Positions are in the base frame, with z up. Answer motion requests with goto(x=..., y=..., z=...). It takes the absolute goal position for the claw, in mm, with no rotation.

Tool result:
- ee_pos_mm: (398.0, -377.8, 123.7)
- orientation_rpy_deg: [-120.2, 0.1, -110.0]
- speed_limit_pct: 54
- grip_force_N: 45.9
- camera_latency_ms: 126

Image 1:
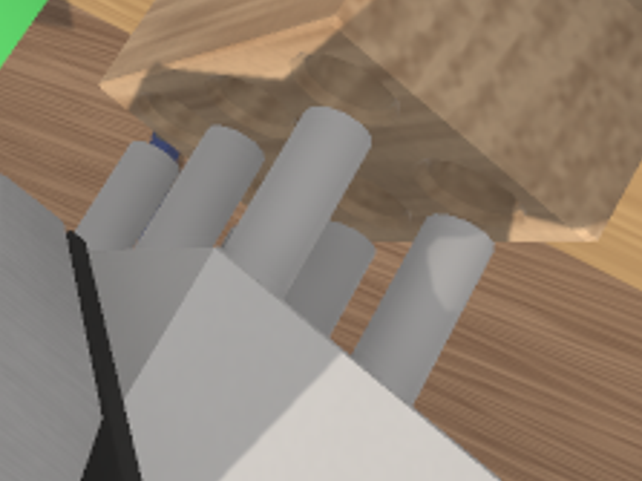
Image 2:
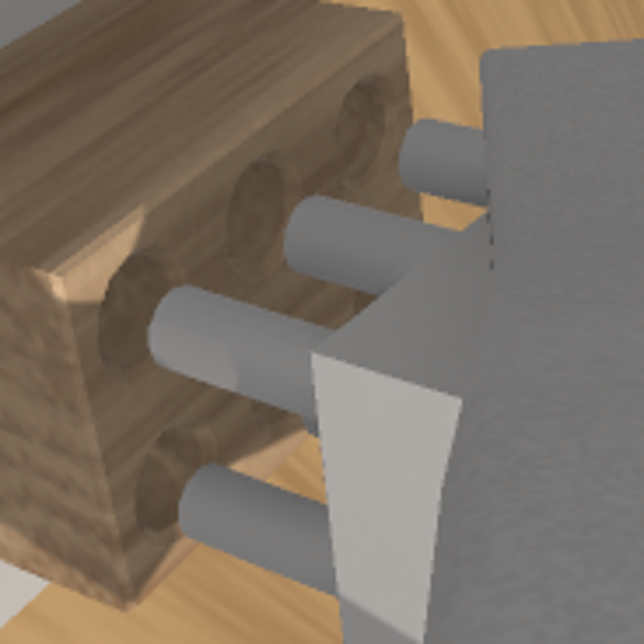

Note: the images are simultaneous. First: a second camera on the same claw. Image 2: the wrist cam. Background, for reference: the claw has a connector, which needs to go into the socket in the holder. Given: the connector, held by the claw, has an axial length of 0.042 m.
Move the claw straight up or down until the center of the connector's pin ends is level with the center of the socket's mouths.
goto(x=398.0, y=-377.8, z=120.0)
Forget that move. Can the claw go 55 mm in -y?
goto(x=398.0, y=-432.8, z=123.7)
